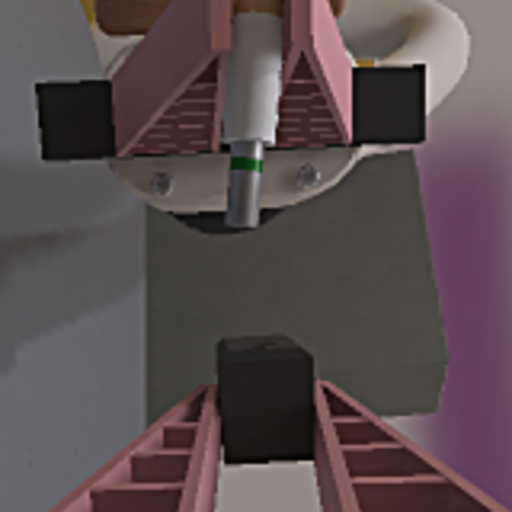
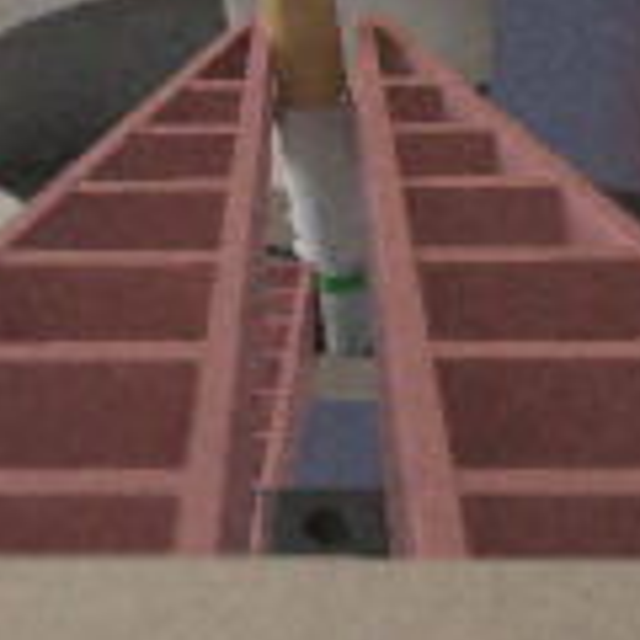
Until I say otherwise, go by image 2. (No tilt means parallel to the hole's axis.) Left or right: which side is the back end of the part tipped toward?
Left
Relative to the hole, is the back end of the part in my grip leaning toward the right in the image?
No
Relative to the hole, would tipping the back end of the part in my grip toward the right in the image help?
Yes
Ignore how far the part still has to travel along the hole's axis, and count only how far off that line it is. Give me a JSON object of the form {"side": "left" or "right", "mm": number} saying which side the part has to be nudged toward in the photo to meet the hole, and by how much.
{"side": "left", "mm": 2}
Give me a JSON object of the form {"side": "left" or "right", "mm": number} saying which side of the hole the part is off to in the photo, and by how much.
{"side": "right", "mm": 2}
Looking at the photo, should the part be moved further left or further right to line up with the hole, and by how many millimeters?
Further left, 2 mm
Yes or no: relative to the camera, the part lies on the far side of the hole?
Yes
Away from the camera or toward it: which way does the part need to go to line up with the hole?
toward
